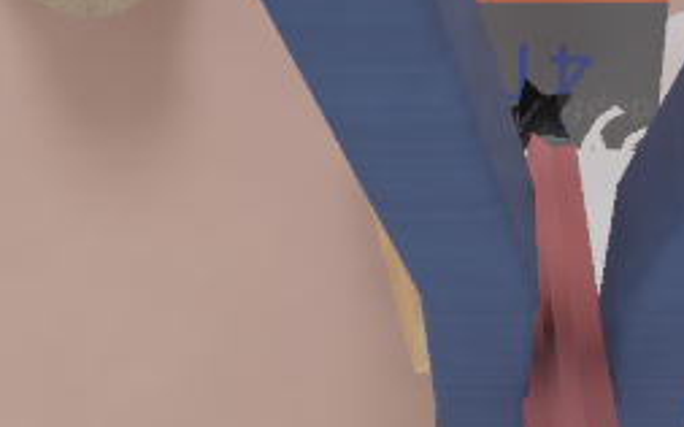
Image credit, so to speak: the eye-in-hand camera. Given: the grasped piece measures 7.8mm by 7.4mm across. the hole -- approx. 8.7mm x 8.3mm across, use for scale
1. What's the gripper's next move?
It's lined up and straight, so slide it straight in.

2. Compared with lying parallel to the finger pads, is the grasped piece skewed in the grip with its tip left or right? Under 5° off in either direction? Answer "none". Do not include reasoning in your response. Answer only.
none

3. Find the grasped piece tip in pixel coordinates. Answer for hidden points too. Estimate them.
[542, 163]

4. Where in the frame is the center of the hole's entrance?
[536, 116]

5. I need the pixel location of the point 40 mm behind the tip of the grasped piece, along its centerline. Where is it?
[567, 381]

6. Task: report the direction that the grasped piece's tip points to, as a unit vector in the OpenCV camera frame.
[0.00, -0.65, 0.76]

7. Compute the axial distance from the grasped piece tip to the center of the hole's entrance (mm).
11 mm

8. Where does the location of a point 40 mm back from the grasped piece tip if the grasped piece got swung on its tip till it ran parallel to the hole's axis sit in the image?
[568, 381]

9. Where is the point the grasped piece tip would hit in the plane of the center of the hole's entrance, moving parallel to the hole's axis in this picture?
[537, 116]

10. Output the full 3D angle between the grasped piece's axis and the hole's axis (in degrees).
0°
